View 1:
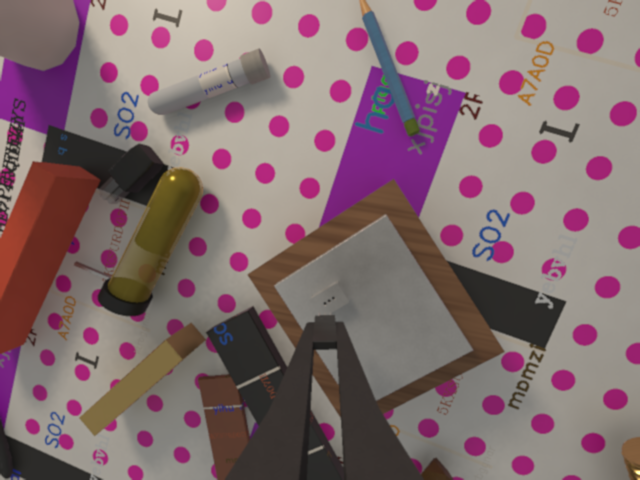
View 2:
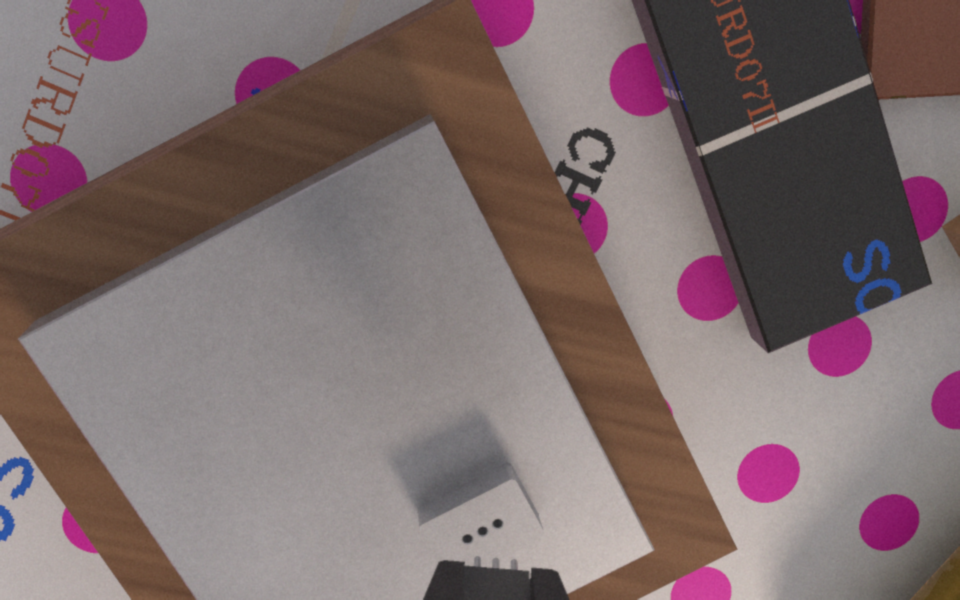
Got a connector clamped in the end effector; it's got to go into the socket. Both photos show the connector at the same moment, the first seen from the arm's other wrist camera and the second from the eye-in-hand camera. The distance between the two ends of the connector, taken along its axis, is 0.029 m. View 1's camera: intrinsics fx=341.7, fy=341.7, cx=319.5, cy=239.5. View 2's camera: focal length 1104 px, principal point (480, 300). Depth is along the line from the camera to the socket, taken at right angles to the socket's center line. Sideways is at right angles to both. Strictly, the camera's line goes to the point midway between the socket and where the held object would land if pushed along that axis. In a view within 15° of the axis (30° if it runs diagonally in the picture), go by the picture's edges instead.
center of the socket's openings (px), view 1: (329, 300)
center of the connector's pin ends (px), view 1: (325, 313)
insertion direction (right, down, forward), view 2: [-0.10, -0.28, 0.95]
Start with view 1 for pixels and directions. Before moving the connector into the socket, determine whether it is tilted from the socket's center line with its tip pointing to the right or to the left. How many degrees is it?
left, 8.6 degrees
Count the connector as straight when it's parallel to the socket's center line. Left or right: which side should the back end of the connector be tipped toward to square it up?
Left
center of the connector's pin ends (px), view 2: (495, 560)
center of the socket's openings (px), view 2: (482, 531)
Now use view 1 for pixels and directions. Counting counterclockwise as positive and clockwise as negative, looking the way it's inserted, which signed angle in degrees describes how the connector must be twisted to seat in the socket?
31.7°
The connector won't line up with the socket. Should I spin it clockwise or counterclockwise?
Spin it 31.7° counterclockwise.
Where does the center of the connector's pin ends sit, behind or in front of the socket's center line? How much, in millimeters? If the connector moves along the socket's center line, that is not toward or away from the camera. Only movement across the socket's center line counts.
behind, 2 mm
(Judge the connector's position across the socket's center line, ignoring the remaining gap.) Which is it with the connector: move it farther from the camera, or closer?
Move it closer to the camera, 2 mm.
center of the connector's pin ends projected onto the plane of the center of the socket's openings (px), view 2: (486, 519)
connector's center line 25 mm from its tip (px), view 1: (324, 339)
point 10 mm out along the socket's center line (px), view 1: (326, 307)
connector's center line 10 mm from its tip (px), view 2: (495, 593)
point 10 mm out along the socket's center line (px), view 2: (490, 565)
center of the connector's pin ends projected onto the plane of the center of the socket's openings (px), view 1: (328, 305)
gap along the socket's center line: 12 mm
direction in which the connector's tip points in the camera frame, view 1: [0.02, -0.19, 0.98]
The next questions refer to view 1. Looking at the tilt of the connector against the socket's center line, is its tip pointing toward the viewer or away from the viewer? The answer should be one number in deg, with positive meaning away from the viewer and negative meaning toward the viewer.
-1.5
